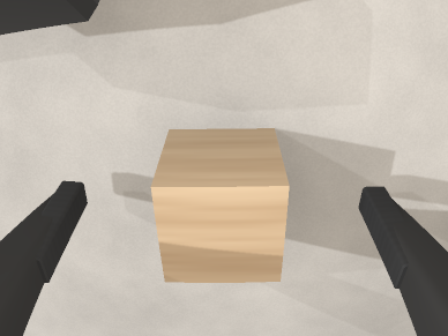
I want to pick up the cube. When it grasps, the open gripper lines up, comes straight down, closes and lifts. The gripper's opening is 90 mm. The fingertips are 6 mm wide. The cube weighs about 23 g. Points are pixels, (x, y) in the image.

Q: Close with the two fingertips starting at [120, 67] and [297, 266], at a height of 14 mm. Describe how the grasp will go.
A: It's held firmly, and lifts cleanly.
